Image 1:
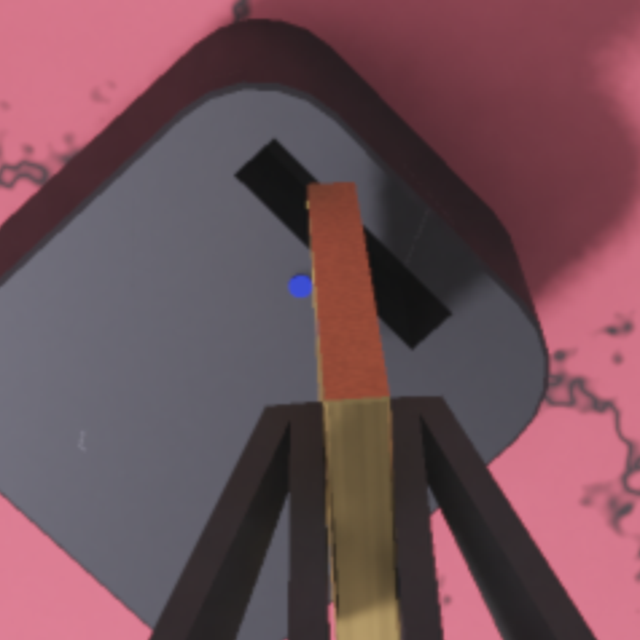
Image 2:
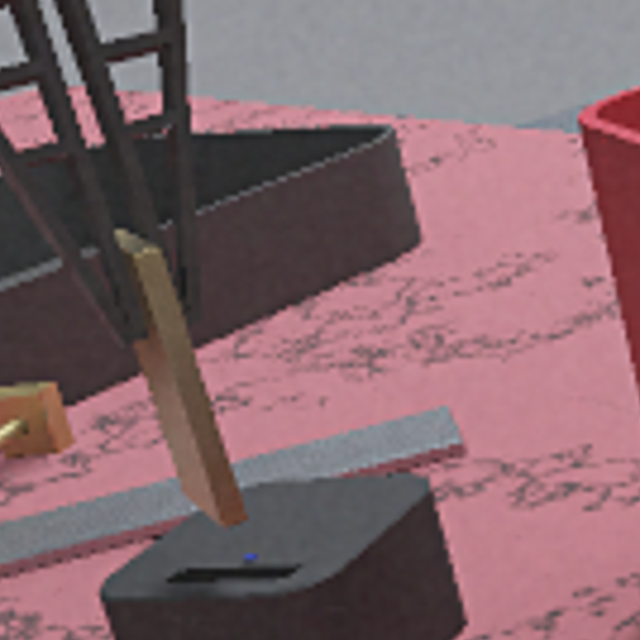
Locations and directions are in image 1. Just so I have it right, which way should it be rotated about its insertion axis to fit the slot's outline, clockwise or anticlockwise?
Anticlockwise
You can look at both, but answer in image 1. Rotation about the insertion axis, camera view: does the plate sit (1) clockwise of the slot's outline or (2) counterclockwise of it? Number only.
1
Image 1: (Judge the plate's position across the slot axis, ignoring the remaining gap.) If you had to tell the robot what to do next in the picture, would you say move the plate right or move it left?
I'd say move it right.
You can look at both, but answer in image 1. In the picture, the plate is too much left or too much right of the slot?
Too much left
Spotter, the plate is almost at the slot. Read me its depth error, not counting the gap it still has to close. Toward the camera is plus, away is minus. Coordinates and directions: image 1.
-1.6 mm
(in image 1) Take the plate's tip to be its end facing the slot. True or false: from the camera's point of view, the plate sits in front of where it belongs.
False
